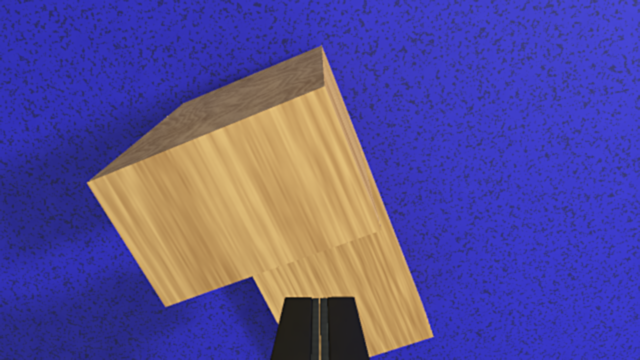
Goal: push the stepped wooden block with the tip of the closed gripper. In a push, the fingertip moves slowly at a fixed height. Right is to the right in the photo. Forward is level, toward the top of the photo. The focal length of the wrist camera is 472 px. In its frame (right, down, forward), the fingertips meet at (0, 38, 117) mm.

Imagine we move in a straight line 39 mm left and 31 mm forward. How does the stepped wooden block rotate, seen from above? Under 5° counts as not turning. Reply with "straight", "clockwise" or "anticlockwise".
clockwise

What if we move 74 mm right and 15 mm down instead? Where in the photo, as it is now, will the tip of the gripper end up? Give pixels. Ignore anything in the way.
(586, 296)

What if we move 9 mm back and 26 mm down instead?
(319, 300)

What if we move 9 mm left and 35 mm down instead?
(290, 260)

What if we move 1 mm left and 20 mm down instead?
(315, 288)

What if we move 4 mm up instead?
(319, 345)
